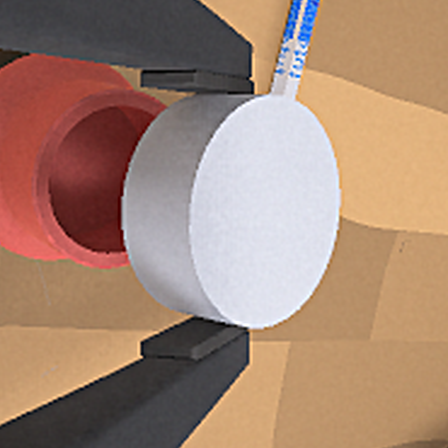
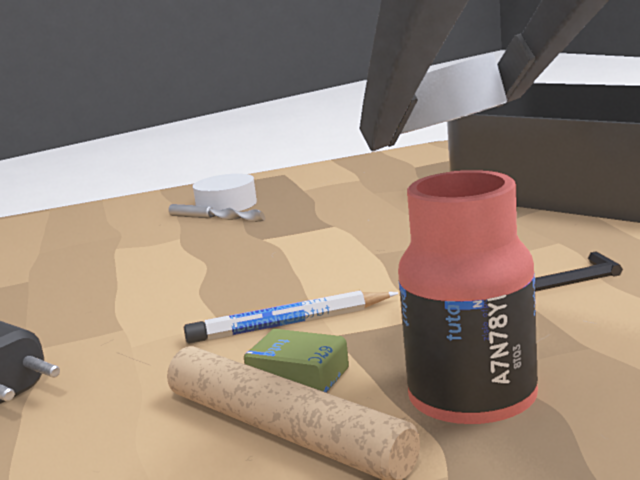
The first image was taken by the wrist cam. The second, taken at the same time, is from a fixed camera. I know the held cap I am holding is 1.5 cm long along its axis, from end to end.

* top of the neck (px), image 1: (117, 180)
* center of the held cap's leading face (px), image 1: (202, 203)
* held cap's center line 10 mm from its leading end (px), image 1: (247, 209)
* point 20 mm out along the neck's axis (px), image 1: (171, 201)
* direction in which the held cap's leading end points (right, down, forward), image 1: [-0.83, -0.11, 0.55]
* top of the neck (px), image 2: (460, 184)
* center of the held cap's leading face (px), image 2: (447, 119)
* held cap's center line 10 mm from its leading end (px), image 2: (438, 88)
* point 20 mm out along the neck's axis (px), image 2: (456, 121)
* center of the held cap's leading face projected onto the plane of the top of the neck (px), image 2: (451, 179)
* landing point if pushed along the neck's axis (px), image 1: (148, 183)
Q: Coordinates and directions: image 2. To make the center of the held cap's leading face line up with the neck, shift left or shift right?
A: right
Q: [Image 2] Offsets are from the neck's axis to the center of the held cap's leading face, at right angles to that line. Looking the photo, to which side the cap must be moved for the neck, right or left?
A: Right
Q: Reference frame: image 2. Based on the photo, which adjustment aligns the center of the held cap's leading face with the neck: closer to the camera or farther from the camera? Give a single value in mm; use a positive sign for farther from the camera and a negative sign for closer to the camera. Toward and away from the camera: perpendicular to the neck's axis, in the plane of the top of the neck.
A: -6
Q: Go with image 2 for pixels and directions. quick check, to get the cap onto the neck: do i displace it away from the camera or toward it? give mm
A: toward the camera, 6 mm
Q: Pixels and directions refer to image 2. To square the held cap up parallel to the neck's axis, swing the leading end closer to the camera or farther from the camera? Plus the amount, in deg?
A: 10° farther
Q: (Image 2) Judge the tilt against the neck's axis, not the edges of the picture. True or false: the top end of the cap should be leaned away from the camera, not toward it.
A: False
